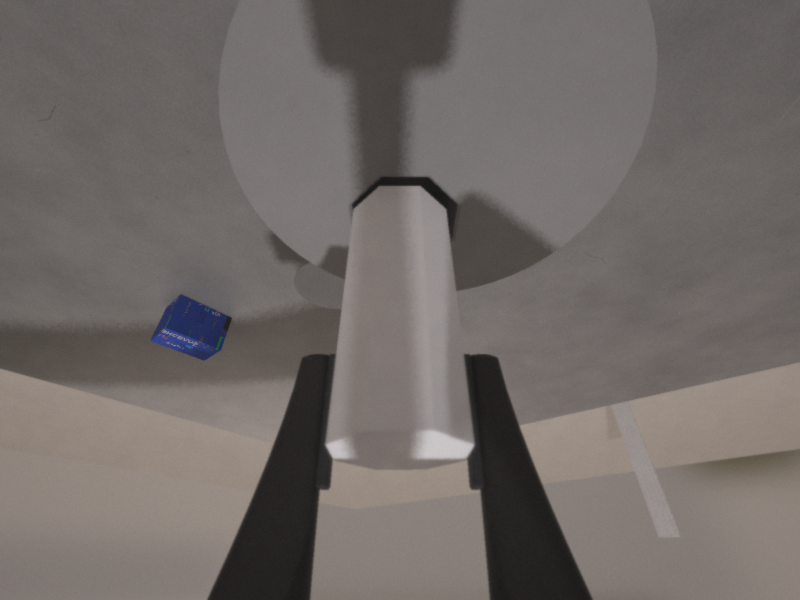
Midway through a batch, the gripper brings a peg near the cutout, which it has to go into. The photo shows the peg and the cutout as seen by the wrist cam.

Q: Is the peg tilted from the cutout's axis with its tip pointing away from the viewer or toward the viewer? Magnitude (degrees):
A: 0°

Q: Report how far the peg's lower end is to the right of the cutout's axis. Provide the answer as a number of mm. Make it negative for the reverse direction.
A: -1.6

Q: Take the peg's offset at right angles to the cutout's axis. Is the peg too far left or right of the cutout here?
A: left

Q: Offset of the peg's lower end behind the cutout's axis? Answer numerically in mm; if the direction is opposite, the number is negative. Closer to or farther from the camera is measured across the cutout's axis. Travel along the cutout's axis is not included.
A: -0.7

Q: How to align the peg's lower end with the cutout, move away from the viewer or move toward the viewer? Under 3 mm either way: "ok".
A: ok

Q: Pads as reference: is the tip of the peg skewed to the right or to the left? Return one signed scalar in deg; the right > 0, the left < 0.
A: 0
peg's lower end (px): [399, 224]
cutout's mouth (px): [404, 223]
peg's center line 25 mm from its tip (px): [399, 279]
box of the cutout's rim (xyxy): [352, 179, 456, 258]
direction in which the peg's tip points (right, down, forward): [0.00, -0.79, 0.61]
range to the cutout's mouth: 12.9 cm
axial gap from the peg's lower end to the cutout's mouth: 1.3 mm
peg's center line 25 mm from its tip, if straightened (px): [399, 279]
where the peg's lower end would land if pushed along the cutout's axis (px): [399, 221]
